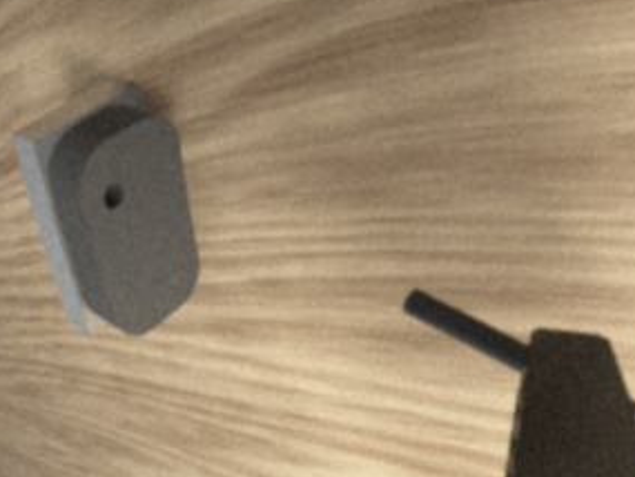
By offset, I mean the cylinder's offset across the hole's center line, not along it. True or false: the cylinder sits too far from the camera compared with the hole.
False

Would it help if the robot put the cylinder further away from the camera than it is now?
Yes

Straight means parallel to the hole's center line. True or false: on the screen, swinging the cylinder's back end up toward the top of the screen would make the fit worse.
False

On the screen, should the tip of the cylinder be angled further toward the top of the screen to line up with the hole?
No

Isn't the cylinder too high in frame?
Yes

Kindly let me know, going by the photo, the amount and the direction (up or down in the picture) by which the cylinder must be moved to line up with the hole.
Down, 5 mm
